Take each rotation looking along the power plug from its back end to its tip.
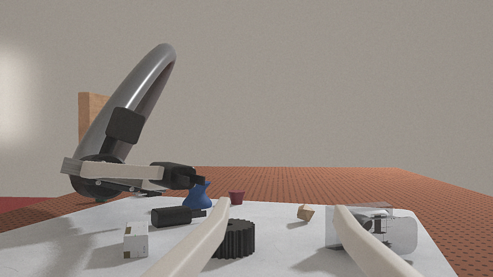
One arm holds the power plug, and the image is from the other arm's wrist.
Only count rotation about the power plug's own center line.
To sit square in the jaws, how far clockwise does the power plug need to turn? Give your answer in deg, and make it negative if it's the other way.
-13

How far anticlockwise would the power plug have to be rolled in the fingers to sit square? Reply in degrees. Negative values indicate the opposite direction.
+13
